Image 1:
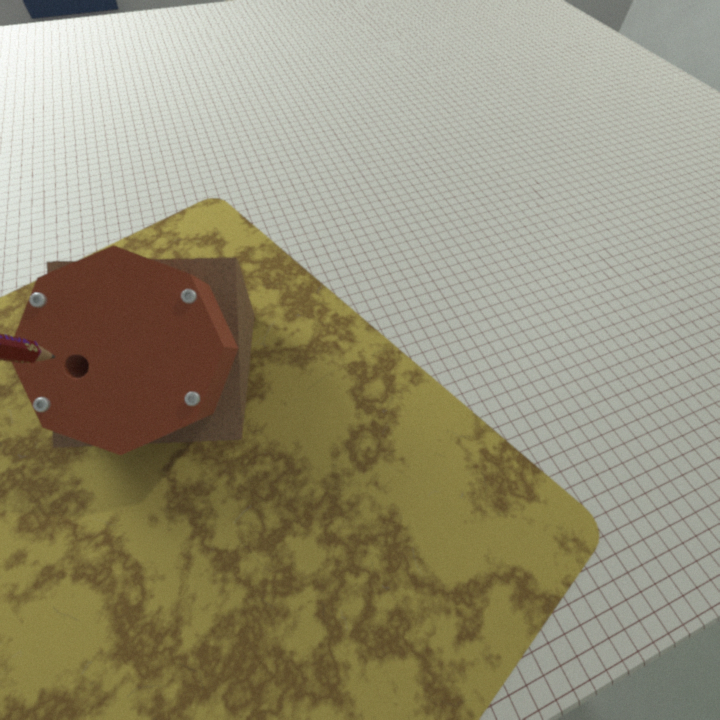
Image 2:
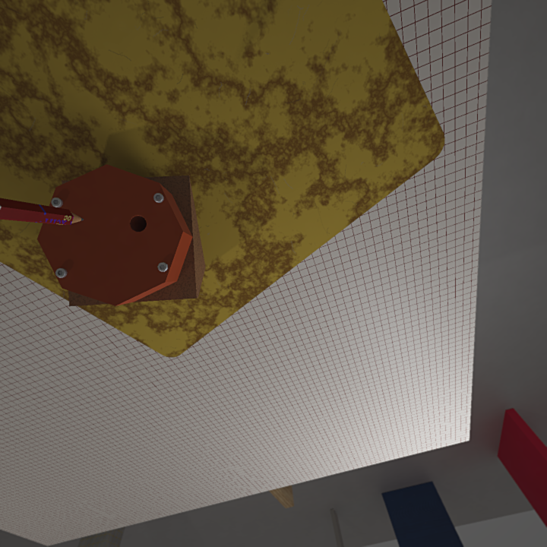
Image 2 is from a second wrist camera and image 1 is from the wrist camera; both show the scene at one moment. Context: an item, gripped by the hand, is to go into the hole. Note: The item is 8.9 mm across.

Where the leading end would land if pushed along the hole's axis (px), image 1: [108, 357]
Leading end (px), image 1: [54, 357]
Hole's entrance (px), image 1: [76, 366]
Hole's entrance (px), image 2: [138, 223]
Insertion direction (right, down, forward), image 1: [-0.05, 0.00, 1.00]
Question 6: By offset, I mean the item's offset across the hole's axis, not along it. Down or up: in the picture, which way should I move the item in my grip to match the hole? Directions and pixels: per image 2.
up
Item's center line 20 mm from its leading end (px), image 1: [16, 350]
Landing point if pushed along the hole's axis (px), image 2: [116, 229]
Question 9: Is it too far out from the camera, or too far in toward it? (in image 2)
Too far out from the camera, 12.5 mm.
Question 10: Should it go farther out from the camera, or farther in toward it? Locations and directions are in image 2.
Farther in toward the camera, 12.5 mm.
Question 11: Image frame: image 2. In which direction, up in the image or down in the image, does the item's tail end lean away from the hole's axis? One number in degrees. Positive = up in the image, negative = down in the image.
-6.4
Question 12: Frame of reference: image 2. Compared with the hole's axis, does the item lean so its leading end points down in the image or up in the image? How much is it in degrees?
Up, 6.4°
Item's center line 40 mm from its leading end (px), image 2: [23, 211]
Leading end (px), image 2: [82, 219]
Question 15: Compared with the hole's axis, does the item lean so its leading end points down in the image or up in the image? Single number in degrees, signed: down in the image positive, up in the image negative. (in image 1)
6.3
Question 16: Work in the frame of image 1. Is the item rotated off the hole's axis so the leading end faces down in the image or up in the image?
Down
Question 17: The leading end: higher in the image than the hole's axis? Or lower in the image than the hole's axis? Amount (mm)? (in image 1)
Higher, 4.1 mm
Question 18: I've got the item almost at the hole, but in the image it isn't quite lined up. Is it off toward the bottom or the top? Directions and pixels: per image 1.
top
